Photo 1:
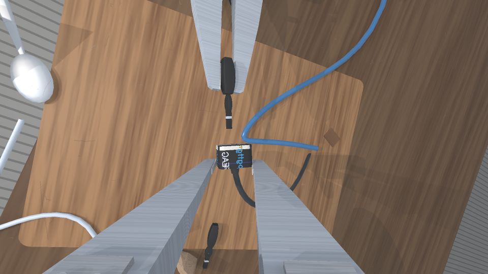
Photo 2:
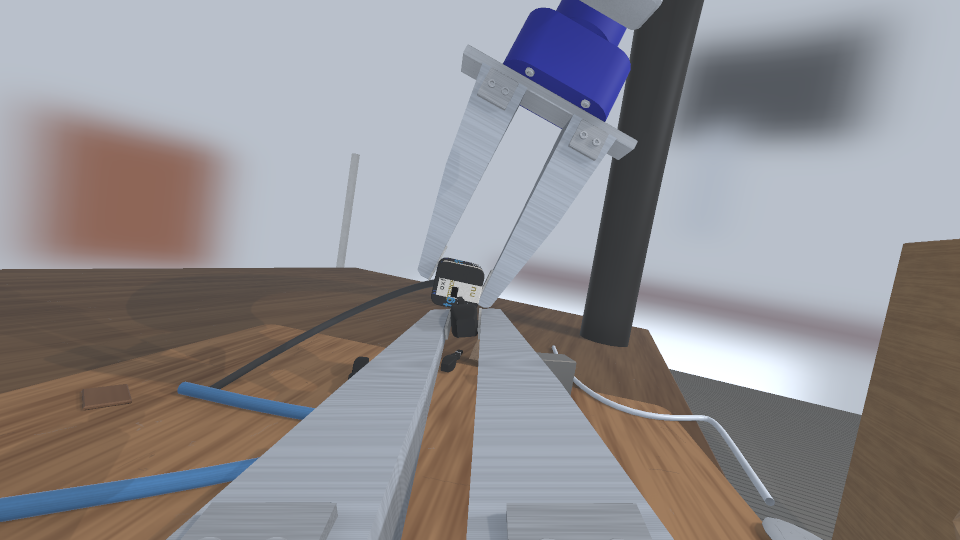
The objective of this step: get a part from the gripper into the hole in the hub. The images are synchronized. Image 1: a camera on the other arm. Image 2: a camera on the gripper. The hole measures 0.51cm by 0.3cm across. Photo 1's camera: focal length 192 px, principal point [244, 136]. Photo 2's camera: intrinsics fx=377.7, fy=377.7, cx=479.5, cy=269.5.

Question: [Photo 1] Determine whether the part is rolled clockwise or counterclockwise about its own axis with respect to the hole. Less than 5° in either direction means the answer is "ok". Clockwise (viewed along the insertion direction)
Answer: counterclockwise
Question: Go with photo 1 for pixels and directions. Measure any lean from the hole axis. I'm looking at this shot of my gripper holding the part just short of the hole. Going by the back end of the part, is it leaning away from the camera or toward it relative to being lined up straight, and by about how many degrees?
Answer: Toward the camera, 4°
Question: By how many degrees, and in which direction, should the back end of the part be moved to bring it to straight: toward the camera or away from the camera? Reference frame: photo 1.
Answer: 4°, away from the camera
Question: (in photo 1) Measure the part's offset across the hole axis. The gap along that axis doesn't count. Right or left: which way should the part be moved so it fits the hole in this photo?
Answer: right
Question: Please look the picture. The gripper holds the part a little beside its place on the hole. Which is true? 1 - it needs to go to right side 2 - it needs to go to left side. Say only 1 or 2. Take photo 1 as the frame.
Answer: 1
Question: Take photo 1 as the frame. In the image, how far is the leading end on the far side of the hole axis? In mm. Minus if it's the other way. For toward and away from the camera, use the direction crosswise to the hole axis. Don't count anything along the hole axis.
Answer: 0.9
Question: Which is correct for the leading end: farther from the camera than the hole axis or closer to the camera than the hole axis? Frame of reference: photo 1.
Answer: farther
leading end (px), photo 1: [229, 128]
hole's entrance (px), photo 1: [233, 144]
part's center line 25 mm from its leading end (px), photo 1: [227, 95]
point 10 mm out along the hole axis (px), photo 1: [233, 131]
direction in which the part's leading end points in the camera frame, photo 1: [0.03, 1.00, 0.09]
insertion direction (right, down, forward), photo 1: [0.04, 1.00, 0.01]
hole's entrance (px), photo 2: [454, 292]
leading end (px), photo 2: [459, 301]
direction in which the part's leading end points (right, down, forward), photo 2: [-0.09, -0.08, 0.99]
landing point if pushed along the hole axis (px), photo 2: [459, 296]
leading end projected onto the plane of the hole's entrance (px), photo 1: [229, 144]
